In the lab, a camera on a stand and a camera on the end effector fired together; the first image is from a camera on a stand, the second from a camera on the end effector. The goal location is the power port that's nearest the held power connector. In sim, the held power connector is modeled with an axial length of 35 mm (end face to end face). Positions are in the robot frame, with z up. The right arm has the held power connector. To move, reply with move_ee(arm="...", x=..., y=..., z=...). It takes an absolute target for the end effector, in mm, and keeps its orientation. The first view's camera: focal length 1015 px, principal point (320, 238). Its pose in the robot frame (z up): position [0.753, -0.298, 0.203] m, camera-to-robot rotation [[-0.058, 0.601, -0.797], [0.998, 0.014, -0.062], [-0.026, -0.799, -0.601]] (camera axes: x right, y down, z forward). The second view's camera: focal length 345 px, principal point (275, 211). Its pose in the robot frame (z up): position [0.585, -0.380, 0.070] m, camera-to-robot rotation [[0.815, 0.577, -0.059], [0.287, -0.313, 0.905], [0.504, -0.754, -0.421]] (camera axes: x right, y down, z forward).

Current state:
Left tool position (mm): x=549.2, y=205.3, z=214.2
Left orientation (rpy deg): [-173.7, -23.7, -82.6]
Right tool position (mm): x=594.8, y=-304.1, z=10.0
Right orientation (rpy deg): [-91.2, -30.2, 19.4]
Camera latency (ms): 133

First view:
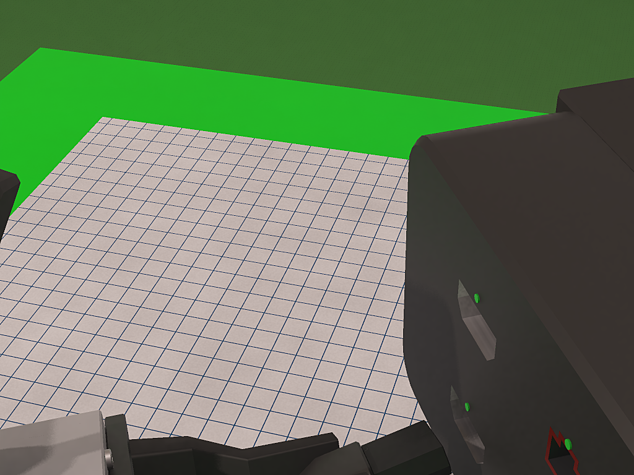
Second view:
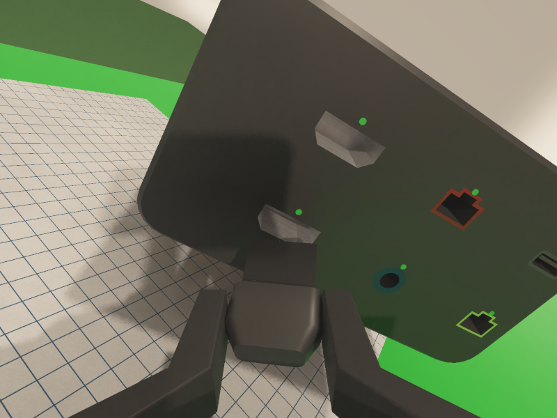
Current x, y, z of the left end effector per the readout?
x=549.2, y=205.3, z=214.2
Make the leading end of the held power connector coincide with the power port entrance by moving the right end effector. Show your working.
Now at x=594.8, y=-304.1, z=10.0
Move by x=-3.3, y=6.4, z=3.5
x: 594.8 - 3.3 = 591.5
y: -304.1 + 6.4 = -297.7
z: 10.0 + 3.5 = 13.5
Answer: move_ee(arm="right", x=591.5, y=-297.7, z=13.5)
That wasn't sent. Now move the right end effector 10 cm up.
move_ee(arm="right", x=594.8, y=-304.1, z=110.0)
